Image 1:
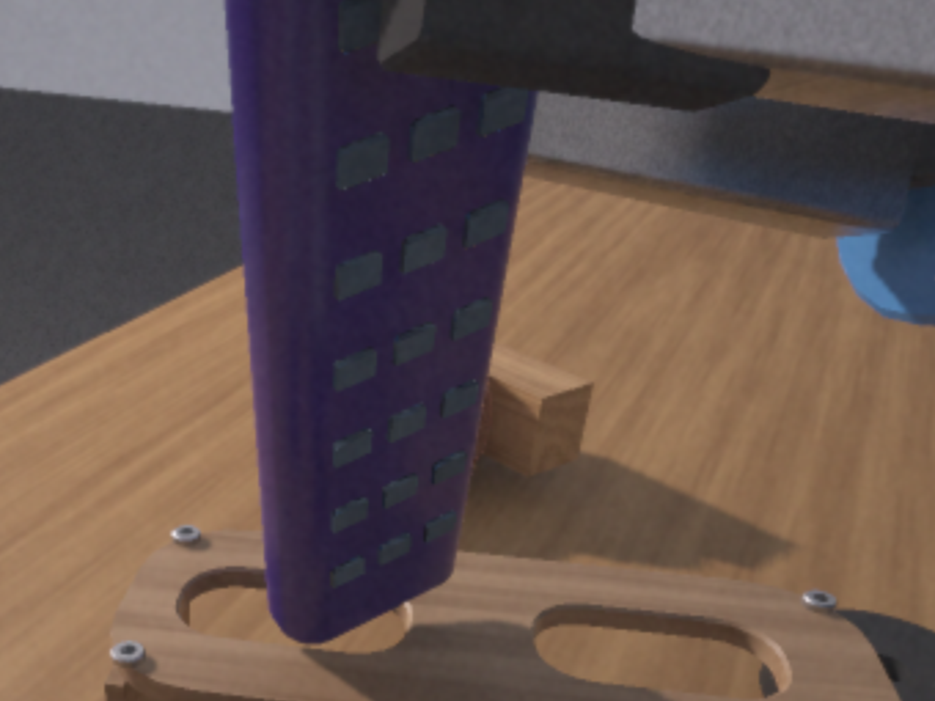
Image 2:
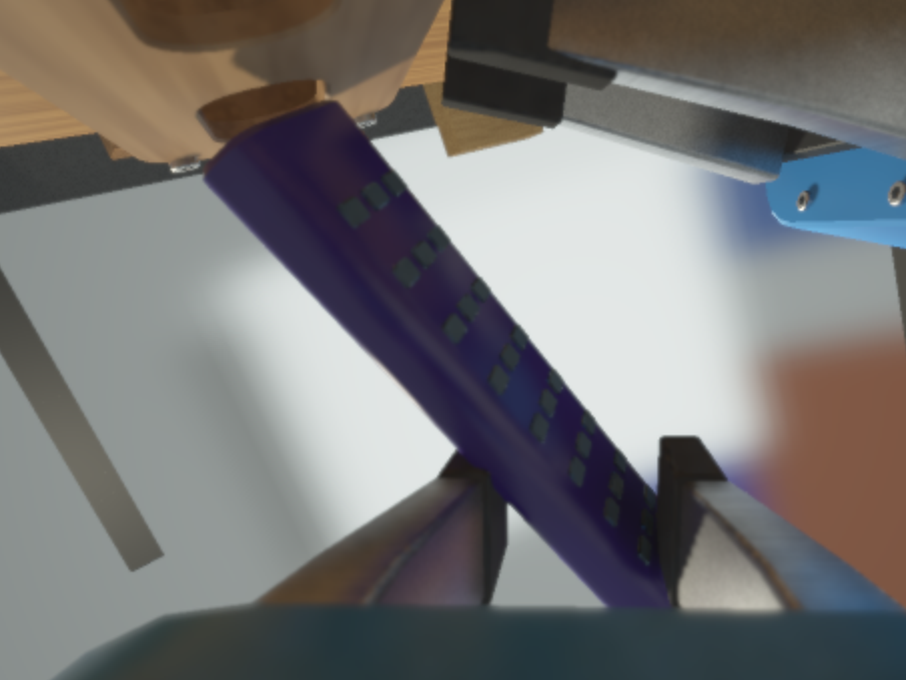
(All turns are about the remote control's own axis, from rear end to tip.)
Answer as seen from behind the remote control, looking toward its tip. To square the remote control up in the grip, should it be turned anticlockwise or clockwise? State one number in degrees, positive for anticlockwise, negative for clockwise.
-11
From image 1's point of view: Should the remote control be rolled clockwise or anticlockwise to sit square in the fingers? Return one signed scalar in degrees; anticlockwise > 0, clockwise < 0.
-11
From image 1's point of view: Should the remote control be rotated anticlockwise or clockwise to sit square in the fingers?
Clockwise
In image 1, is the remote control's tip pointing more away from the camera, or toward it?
Away
